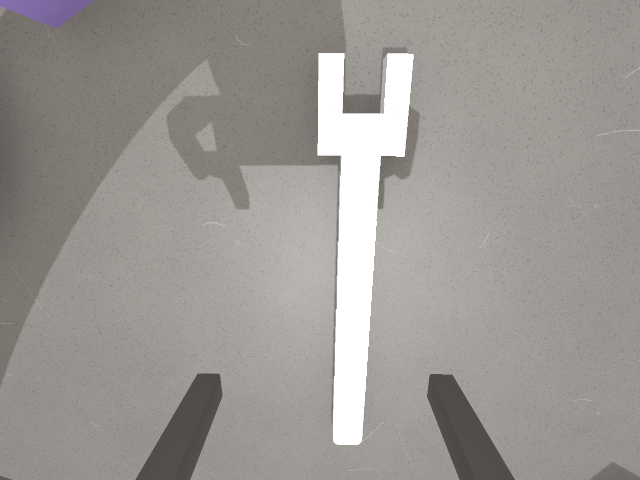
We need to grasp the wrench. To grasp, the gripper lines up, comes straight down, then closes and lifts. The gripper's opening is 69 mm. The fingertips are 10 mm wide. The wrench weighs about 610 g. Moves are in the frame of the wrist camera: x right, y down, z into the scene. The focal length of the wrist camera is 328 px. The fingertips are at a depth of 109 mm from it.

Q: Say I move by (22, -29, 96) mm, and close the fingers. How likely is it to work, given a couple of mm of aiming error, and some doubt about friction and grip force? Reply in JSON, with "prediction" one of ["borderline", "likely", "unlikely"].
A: {"prediction": "likely"}

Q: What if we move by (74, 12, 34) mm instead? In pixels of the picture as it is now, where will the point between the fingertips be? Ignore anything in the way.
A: (491, 379)

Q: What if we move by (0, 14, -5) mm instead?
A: (324, 438)

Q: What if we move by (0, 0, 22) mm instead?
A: (323, 361)

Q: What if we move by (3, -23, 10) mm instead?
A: (331, 311)

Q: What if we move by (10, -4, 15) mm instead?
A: (349, 358)

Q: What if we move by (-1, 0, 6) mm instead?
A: (322, 378)

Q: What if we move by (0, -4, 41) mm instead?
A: (323, 336)

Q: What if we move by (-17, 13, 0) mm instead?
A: (273, 424)
